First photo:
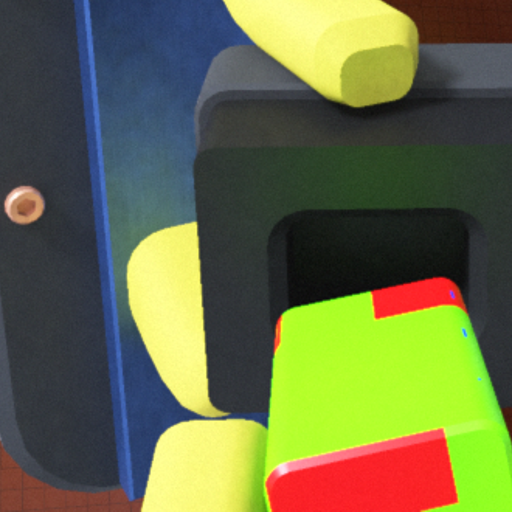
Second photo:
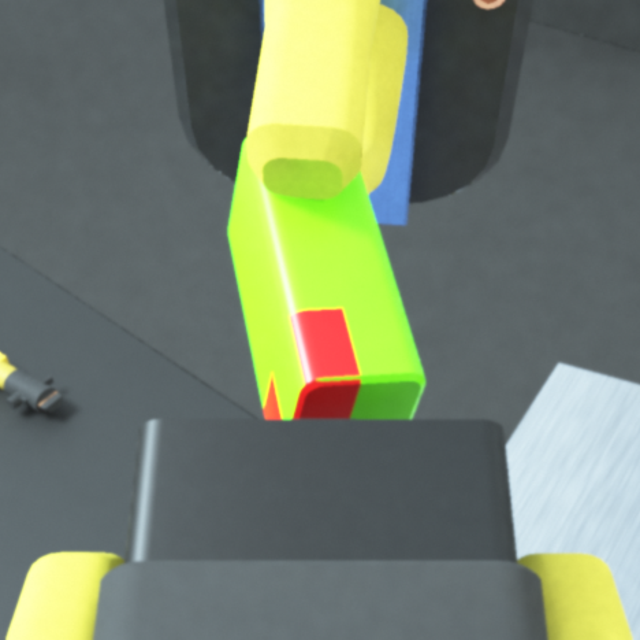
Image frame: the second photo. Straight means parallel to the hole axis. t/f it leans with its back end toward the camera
false
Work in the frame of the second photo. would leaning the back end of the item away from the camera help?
no
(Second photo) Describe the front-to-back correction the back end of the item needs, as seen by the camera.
Leaning toward the camera
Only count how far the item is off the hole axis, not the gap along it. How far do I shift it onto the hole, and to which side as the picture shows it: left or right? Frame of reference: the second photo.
2 mm to the left
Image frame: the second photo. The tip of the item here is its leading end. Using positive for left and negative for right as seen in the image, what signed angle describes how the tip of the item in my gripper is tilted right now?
-11.5°
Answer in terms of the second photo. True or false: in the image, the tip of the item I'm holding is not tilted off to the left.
True
